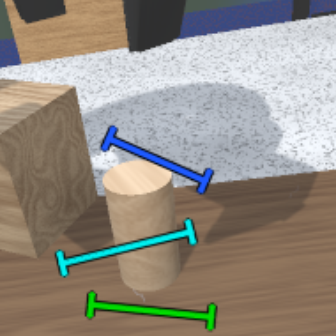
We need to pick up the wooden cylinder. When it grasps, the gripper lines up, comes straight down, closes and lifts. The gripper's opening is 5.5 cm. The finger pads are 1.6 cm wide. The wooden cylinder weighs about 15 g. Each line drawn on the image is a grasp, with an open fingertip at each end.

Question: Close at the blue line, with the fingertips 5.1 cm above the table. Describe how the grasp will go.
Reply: The fingers miss it, and close on air.
